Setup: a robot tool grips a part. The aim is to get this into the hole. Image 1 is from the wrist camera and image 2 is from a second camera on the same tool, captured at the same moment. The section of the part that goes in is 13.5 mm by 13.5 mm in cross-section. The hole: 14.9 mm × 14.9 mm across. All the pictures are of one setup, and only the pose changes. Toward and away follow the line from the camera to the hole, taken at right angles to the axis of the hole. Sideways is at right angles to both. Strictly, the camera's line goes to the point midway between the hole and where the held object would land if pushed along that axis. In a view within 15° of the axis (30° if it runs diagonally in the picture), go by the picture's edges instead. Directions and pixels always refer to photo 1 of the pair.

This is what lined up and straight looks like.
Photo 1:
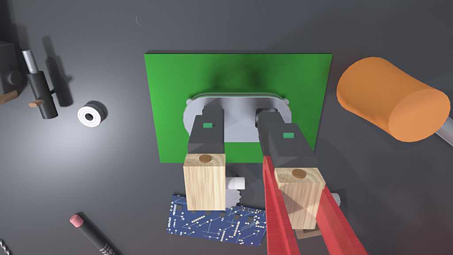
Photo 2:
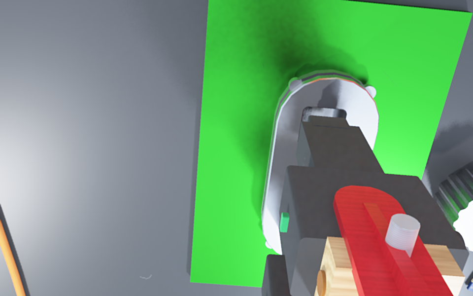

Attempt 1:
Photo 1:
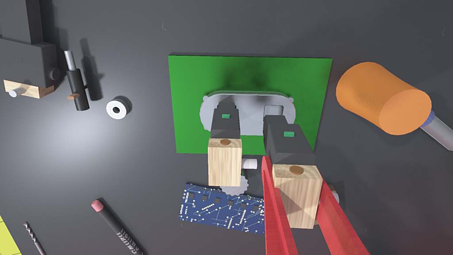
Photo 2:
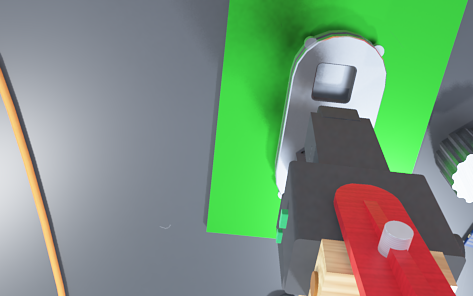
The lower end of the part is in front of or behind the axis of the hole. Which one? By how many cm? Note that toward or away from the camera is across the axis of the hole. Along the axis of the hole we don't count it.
0.52 cm in front
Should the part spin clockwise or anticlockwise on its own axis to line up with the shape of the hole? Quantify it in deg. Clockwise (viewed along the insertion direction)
1° clockwise
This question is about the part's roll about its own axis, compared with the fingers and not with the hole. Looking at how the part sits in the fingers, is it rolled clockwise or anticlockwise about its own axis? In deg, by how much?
0°
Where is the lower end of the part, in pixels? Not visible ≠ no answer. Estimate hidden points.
x=272, y=124
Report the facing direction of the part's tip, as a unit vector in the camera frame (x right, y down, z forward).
[0.07, -0.40, 0.91]
